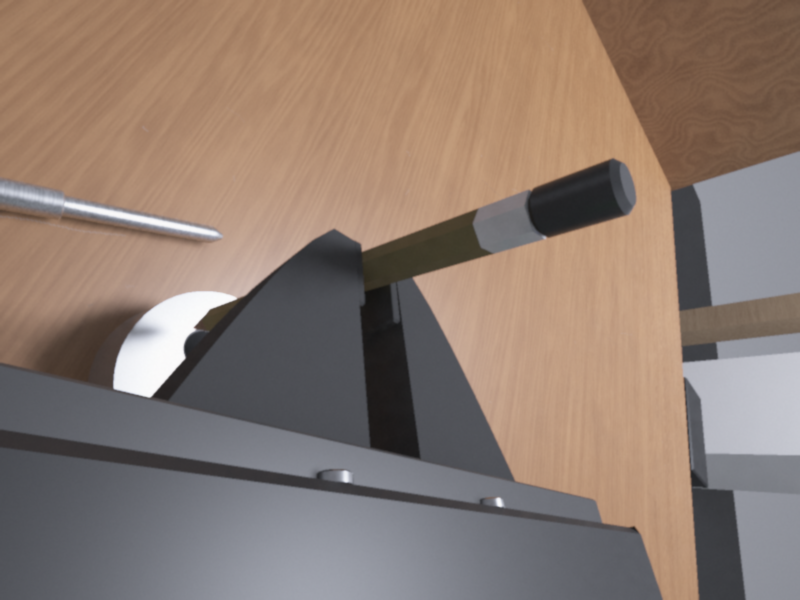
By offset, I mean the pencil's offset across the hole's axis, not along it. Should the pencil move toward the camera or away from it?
away
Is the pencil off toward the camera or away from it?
toward
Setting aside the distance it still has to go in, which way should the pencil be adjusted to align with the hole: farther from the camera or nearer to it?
Farther
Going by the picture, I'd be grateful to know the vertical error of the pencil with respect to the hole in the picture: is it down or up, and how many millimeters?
Up, 7.5 mm
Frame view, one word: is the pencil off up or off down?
up
